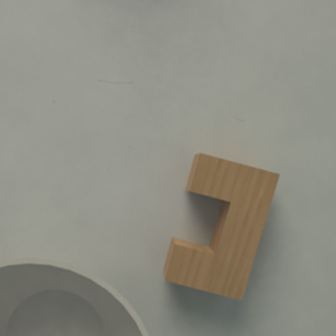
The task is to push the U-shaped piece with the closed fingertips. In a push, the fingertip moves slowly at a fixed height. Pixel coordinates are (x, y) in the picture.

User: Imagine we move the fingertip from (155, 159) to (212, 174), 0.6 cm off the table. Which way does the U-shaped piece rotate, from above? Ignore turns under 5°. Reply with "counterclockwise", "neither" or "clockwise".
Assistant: clockwise

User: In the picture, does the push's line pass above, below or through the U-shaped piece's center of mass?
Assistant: Above it
